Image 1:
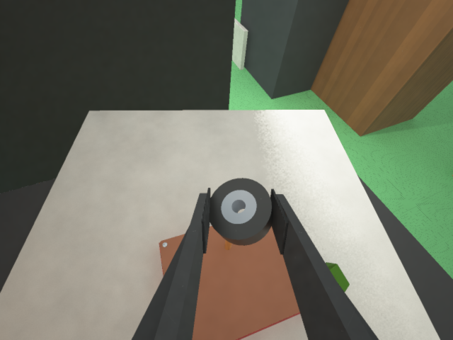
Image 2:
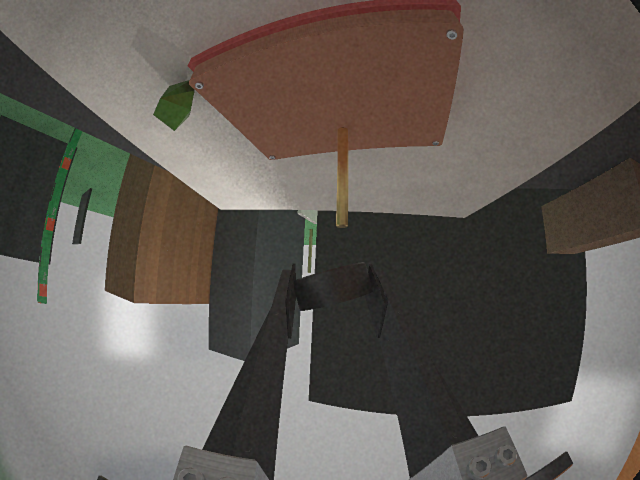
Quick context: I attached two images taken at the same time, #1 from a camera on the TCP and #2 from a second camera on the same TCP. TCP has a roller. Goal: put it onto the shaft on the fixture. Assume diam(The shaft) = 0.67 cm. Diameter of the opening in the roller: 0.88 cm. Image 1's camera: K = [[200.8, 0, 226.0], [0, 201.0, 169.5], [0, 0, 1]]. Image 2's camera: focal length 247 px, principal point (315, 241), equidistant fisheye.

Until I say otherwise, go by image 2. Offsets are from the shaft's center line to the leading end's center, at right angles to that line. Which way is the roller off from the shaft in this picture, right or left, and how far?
Left, 6.3 mm

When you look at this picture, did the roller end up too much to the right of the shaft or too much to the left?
left

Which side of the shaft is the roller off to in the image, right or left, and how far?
Left, 6.3 mm

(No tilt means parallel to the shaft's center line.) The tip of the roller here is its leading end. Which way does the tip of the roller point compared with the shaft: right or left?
Left

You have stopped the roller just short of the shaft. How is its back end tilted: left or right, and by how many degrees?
Right, 17°
